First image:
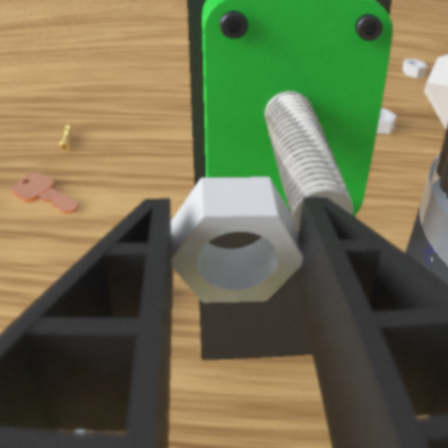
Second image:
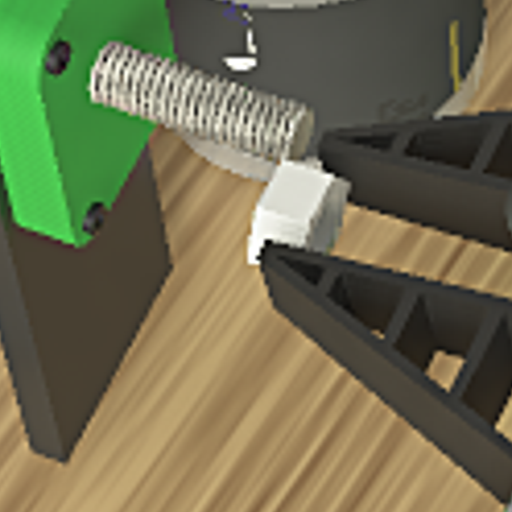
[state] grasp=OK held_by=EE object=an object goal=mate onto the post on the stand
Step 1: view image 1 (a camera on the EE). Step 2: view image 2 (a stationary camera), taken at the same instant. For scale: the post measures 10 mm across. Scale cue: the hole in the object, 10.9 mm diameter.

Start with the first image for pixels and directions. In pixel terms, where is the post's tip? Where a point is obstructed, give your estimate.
[323, 214]

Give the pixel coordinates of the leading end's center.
[233, 221]

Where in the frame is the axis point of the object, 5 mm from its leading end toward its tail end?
[235, 244]

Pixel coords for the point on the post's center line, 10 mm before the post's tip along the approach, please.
[337, 260]

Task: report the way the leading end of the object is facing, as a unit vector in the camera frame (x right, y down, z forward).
[-0.02, -0.65, 0.76]

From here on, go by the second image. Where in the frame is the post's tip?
[300, 138]

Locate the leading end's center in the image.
[272, 211]

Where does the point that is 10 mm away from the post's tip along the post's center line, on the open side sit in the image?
[361, 159]

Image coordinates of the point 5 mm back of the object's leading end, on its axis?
[302, 222]

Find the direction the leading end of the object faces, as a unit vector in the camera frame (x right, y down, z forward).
[-0.93, -0.32, 0.19]

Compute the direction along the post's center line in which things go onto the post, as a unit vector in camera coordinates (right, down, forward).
[-0.93, -0.32, 0.19]

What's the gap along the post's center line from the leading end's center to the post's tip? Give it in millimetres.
1.7 mm

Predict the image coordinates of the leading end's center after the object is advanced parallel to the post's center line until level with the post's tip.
[261, 208]

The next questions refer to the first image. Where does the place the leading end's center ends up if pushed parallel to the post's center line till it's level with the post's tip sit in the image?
[232, 214]

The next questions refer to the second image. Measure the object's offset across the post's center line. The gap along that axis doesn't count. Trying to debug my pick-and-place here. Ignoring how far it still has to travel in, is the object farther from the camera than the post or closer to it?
Closer

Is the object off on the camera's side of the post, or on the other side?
the camera's side

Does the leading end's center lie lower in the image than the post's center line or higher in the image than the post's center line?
Lower

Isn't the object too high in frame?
No
